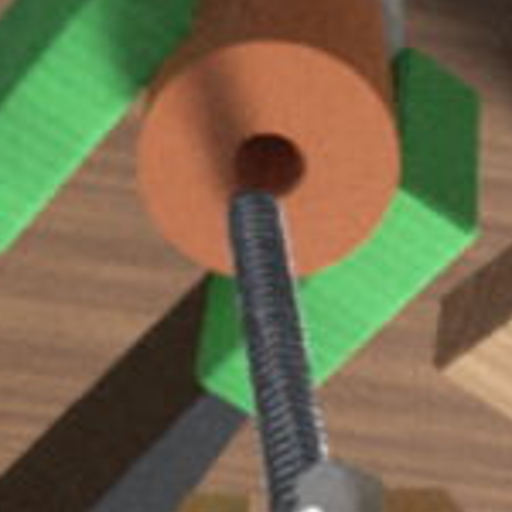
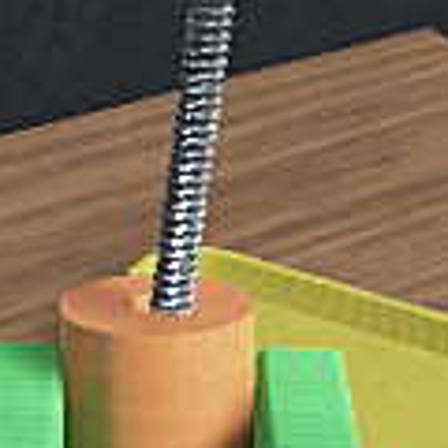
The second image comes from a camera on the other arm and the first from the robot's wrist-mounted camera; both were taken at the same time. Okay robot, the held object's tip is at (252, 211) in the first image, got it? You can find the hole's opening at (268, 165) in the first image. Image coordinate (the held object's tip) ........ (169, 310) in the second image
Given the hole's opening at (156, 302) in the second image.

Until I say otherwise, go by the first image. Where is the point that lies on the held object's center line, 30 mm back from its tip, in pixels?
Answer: (299, 489)
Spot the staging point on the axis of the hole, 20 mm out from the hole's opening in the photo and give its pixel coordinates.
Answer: (266, 307)
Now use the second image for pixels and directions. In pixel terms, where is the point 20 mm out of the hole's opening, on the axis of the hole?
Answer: (153, 84)
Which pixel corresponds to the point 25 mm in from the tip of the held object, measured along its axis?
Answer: (208, 31)
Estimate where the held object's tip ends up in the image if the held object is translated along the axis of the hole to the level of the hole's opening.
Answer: (170, 314)
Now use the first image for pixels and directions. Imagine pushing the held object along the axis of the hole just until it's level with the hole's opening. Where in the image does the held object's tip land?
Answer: (252, 209)
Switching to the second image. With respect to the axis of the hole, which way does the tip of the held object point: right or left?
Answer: Left
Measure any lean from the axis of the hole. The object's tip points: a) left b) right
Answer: a
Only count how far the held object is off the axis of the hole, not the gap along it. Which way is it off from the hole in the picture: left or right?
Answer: Right
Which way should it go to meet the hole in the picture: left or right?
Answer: Left
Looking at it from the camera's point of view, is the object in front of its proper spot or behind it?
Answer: front
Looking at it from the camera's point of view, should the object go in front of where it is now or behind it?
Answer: behind
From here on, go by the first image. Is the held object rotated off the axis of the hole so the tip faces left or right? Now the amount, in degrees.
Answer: Left, 6°
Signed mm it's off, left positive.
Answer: 1.0 mm
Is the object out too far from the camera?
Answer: Yes
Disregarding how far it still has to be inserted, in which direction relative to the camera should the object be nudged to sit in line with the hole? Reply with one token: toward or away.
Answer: toward
